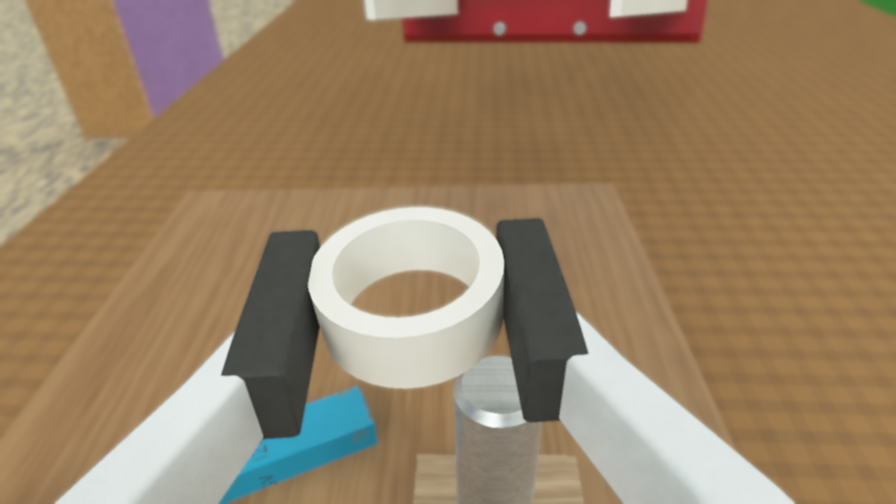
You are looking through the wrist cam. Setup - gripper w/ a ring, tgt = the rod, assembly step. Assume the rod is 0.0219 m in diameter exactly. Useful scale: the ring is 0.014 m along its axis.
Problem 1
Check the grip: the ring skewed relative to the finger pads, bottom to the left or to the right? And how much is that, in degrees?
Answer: 2° right
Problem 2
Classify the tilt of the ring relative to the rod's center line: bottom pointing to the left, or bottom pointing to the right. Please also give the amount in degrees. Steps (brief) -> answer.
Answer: Bottom at [413, 315]
10 mm back along its center line: [408, 280]
If it were straight, that would be at [410, 278]
The difference has a component of 1.8 px to the left
At about 4.96 px/mm, that's 1.8 / 4.96 = 0.4 mm
Its tail end leans asin(0.4 / 10) = 2° that way, so its bottom points to the right
So: 2° right
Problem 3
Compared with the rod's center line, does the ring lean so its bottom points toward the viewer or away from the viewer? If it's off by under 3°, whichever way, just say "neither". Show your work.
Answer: If it were straight, the ring would be seen about 48° from end-on
It's seen about 44° from end-on
Its tail end leans 48 - 44 = 4° toward the viewer, so its bottom points away from the viewer
So: Away
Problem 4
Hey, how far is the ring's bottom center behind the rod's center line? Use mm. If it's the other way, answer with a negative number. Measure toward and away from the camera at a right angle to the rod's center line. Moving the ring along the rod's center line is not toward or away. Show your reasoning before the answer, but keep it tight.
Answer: Bottom at [413, 315], rod at [499, 383]
Gap along the axis ≈ 23.8 mm
Pushed straight on, it lands at [419, 389]
Its miss has a component of 4.8 px toward the viewer
Scale that way ≈ 3.28 px/mm
Offset = 4.8 / 3.28 = 1.5 mm
So: -1.5
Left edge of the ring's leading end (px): [324, 319]
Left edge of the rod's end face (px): [461, 384]
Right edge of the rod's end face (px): [536, 383]
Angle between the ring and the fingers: 86°
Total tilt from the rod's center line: 4°
